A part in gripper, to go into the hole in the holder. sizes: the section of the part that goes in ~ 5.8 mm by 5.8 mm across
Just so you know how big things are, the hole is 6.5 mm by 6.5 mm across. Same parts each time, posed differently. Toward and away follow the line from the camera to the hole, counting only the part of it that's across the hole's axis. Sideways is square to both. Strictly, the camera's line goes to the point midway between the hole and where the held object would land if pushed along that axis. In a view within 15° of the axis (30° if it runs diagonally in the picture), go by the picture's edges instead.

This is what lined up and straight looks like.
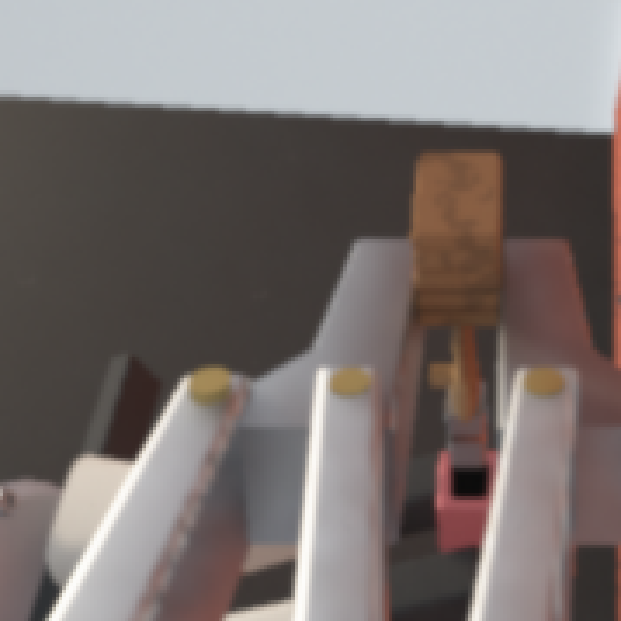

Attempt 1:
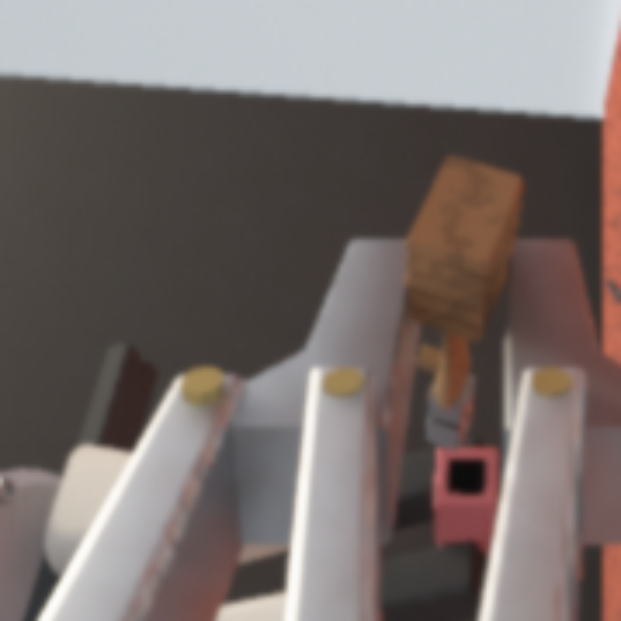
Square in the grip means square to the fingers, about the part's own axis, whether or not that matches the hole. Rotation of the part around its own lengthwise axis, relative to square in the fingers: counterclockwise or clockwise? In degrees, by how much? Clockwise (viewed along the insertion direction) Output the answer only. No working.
clockwise, 18.1 degrees
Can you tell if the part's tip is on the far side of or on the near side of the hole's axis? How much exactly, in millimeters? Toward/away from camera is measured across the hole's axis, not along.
far side, 2 mm
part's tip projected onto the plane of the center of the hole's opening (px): (449, 465)

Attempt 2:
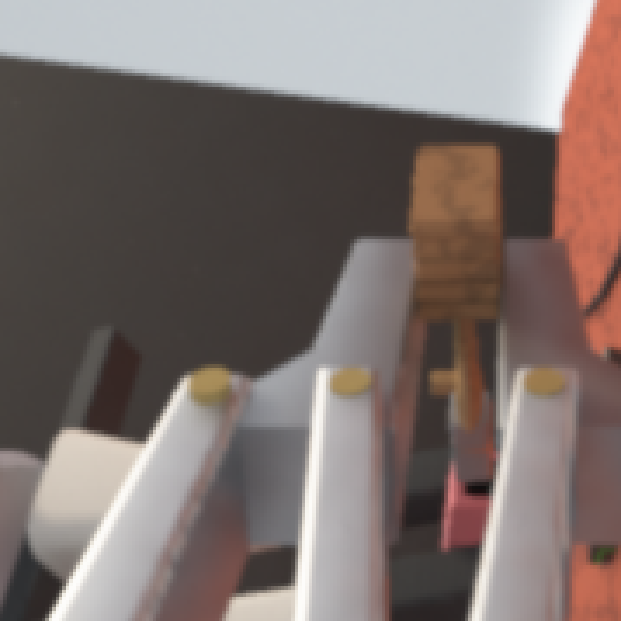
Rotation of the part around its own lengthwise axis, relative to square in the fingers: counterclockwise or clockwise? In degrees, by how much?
counterclockwise, 0.2 degrees
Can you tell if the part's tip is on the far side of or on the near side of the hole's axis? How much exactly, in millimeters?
near side, 3 mm
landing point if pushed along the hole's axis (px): (469, 495)

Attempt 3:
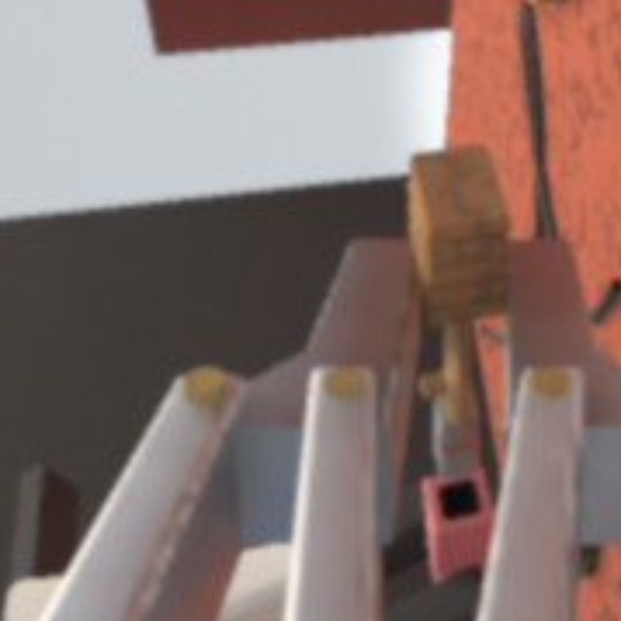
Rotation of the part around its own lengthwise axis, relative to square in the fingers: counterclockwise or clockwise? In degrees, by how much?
counterclockwise, 13.6 degrees
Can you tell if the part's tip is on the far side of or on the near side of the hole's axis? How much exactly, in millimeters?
0 mm
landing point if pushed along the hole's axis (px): (459, 501)

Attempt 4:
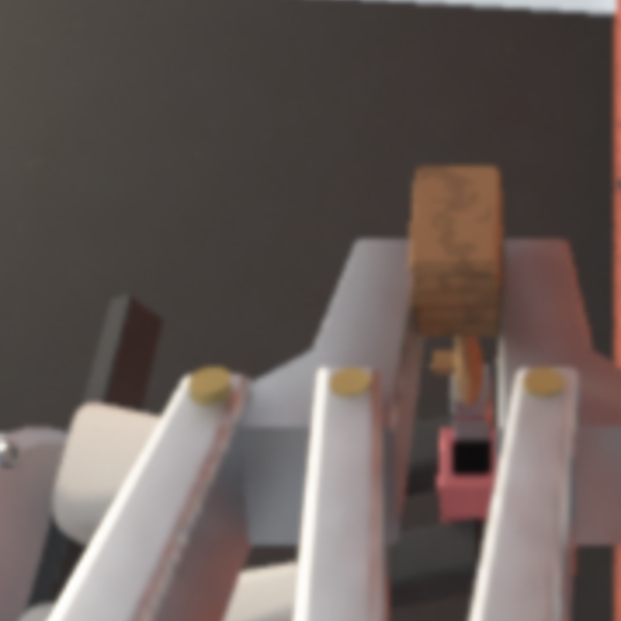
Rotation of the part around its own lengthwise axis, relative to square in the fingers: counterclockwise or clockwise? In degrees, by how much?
clockwise, 0.3 degrees
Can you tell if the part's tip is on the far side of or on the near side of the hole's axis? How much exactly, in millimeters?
far side, 4 mm
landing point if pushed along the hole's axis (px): (474, 433)

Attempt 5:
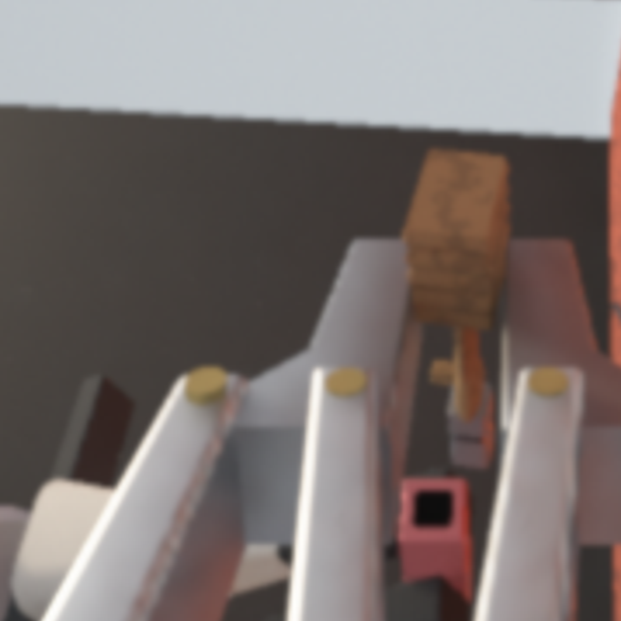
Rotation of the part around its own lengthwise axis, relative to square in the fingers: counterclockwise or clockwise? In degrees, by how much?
clockwise, 8.9 degrees
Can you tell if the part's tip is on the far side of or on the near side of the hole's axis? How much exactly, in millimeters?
far side, 4 mm
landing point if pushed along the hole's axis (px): (474, 482)

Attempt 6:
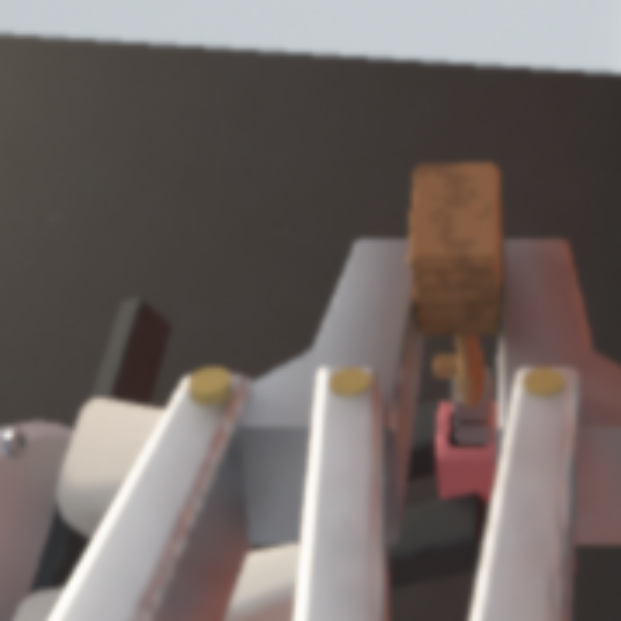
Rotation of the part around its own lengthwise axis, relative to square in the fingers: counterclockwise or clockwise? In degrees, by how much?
counterclockwise, 0.1 degrees
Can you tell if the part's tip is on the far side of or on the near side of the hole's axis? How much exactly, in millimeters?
near side, 1 mm
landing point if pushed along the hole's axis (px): (476, 435)

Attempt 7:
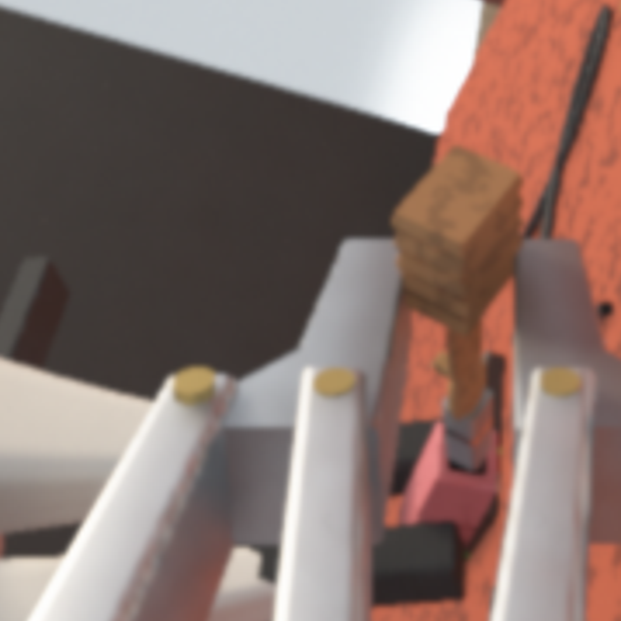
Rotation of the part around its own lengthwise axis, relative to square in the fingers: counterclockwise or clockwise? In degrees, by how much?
clockwise, 30.4 degrees
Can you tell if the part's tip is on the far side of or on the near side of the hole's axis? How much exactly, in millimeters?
0 mm
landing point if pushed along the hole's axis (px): (467, 454)
